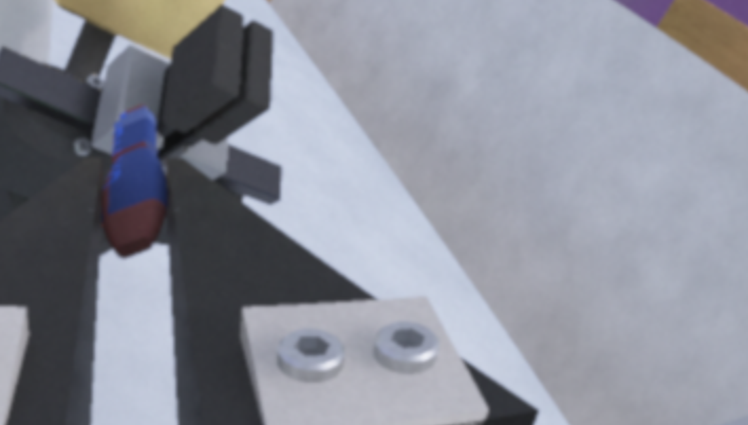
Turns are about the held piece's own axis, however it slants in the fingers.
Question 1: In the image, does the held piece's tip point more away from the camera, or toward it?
Away

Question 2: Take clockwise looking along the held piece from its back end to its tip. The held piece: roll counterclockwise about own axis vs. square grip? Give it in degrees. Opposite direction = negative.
+24.2
